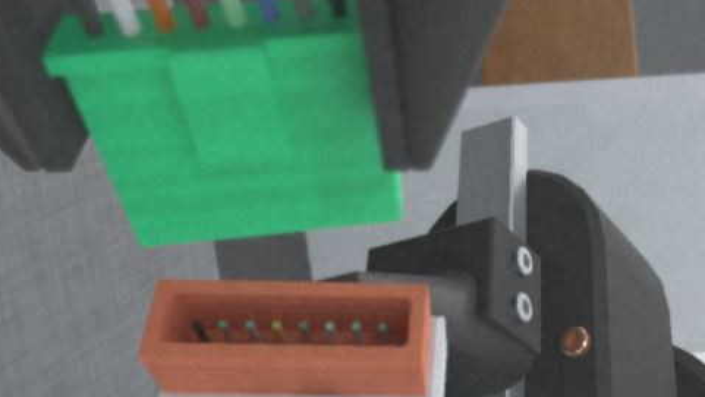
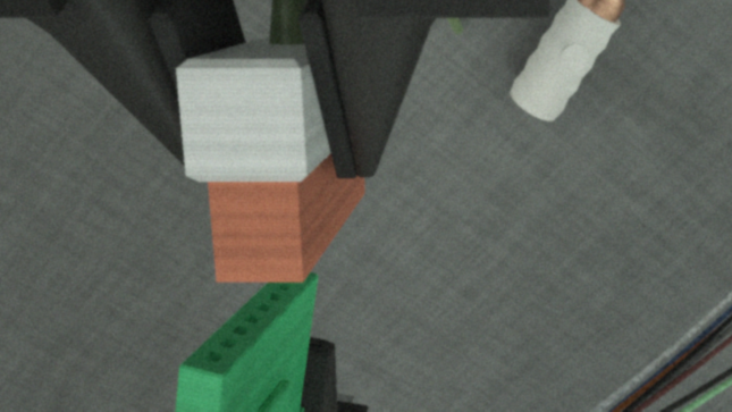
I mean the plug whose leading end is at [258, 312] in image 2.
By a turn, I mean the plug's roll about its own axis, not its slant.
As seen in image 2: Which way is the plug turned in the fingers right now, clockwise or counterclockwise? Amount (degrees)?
8 degrees clockwise

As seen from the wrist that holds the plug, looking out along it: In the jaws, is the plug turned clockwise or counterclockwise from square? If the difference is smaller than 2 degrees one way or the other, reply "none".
Counterclockwise

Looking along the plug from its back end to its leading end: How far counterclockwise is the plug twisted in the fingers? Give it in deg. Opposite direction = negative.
8
